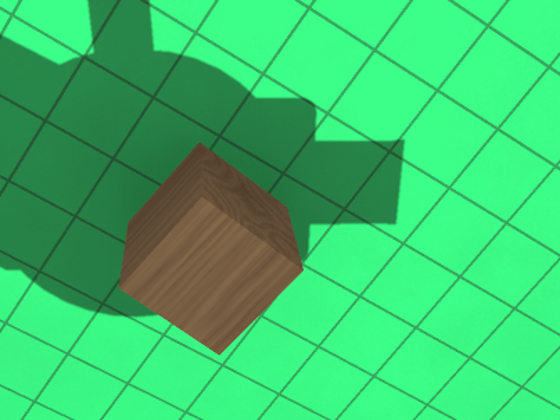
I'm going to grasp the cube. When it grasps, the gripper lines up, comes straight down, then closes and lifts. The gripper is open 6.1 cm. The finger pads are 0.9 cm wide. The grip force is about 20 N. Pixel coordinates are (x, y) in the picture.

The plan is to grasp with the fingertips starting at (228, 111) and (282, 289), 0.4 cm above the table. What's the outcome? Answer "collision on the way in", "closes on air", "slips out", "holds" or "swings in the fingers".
slips out
